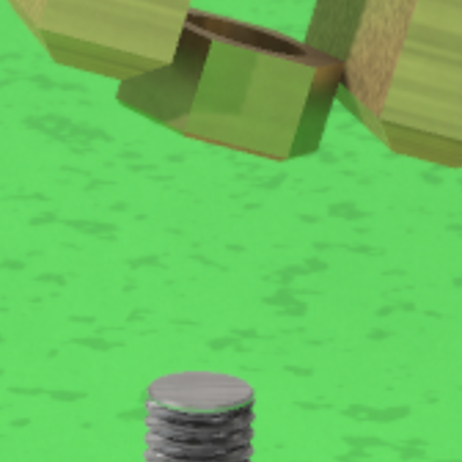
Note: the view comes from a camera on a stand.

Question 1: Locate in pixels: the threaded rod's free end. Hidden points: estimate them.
(200, 388)
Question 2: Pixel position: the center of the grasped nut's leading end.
(215, 129)
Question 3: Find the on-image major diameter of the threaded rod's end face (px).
108 px
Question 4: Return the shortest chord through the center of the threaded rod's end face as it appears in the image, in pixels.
36 px
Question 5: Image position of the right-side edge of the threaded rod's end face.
(255, 389)
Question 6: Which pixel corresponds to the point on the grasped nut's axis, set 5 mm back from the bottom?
(244, 36)
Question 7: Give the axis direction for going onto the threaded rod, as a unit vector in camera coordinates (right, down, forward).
[-0.01, 0.93, 0.37]
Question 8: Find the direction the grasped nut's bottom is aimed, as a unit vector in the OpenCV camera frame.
[-0.28, 0.92, 0.27]
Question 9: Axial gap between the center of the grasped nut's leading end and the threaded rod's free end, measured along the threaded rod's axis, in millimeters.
14.6 mm
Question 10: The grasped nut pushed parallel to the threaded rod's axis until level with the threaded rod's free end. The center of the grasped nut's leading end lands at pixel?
(207, 397)
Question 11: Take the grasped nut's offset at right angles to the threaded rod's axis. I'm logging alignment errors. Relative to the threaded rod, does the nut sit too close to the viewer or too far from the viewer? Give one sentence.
It sits too close to the viewer.
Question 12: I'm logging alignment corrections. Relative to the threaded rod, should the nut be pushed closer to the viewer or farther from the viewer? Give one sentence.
It should be pushed farther from the viewer.
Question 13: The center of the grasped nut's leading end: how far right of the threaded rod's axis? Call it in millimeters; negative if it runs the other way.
0.4
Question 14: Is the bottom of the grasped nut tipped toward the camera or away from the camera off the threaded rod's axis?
toward
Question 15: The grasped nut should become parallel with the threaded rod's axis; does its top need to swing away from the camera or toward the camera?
toward
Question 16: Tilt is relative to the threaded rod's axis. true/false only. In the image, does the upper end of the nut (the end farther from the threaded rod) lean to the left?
false
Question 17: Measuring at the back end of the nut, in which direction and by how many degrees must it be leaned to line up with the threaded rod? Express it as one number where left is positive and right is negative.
+15.4°
